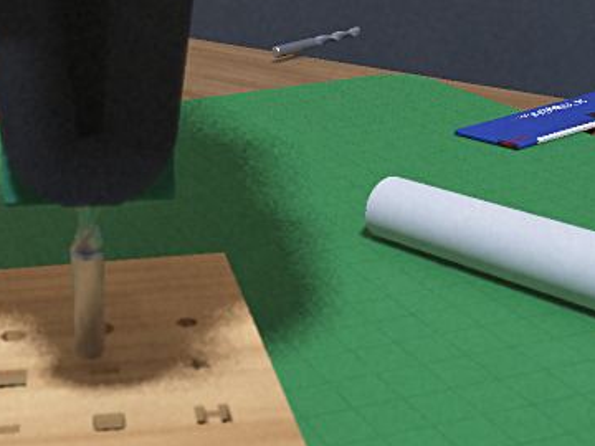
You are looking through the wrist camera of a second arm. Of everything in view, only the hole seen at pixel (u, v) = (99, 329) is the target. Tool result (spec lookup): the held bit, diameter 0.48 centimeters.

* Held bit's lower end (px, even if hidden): [90, 349]
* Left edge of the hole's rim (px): [85, 330]
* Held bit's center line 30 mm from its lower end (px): [85, 218]
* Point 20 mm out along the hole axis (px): [92, 219]
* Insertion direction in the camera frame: [0.07, 0.89, 0.45]
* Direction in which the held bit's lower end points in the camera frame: [0.02, 0.62, 0.78]
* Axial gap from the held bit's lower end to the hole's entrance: 1.0 mm
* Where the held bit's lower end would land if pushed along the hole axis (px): [90, 354]
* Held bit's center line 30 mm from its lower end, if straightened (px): [76, 172]
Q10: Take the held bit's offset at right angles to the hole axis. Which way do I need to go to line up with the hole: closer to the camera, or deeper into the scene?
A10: Deeper into the scene.
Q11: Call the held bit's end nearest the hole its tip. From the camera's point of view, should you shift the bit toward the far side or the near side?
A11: The far side
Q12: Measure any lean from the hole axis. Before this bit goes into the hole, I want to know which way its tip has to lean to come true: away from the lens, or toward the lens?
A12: Toward the lens
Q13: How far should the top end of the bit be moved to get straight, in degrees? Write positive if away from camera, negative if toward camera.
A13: +25°
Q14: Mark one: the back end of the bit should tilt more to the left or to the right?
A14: left
